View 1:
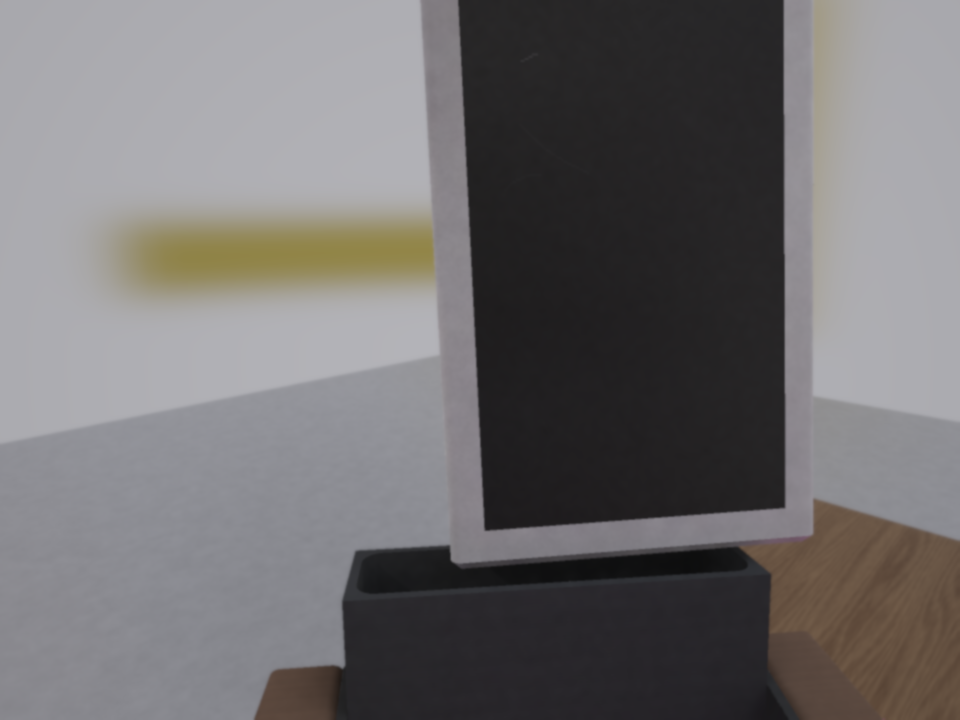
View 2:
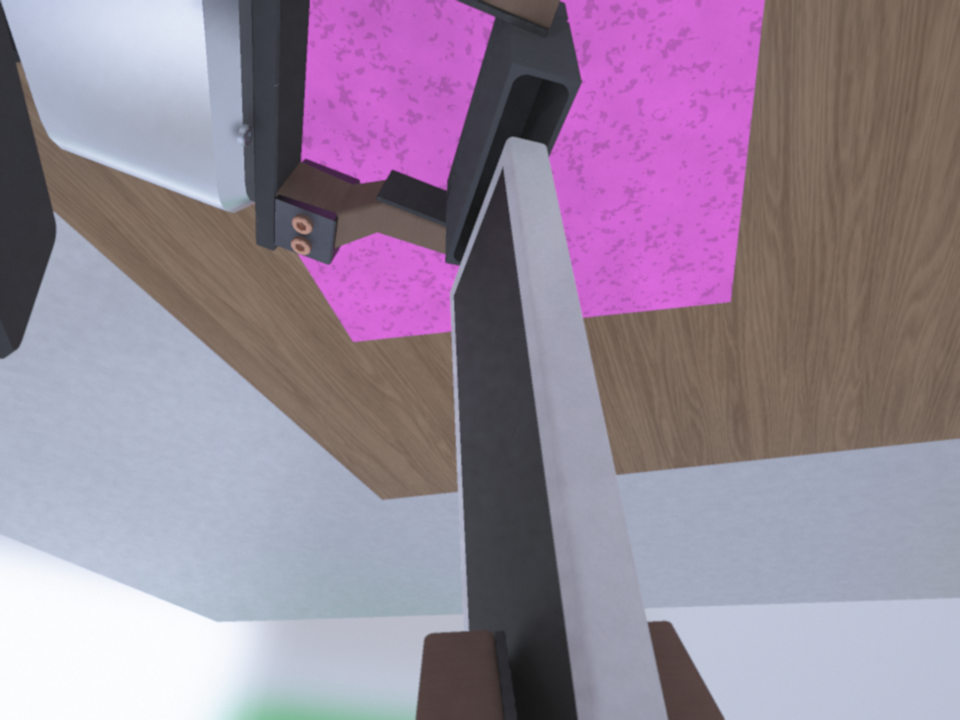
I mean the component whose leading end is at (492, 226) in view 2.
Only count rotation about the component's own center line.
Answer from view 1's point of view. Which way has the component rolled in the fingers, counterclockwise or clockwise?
Clockwise
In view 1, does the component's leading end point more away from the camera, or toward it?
Away
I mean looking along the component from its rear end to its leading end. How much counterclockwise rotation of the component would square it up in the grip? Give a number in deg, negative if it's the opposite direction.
14
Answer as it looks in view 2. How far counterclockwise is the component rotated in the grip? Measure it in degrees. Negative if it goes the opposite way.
-14
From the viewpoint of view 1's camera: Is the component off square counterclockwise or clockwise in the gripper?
Clockwise
